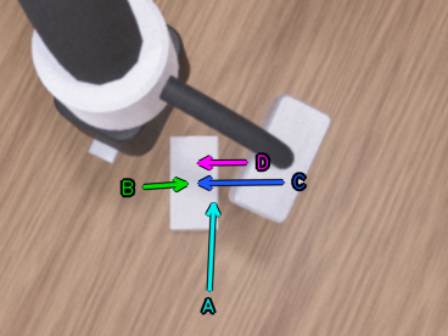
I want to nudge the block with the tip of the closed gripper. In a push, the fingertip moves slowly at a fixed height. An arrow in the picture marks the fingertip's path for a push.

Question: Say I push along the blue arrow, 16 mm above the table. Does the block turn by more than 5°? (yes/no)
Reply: no
